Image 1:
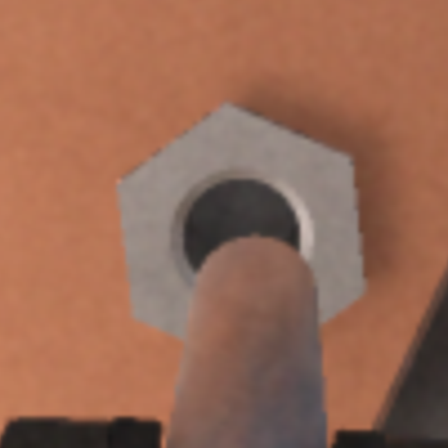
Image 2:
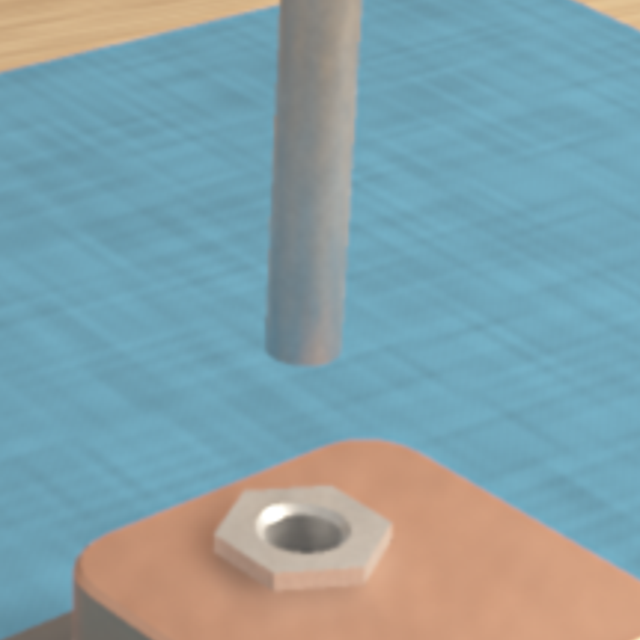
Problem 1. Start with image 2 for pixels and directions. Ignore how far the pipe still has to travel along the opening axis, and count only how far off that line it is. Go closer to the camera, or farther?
Closer.
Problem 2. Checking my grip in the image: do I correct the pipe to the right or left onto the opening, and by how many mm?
Right, 1 mm
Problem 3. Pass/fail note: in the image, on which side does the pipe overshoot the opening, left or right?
Left
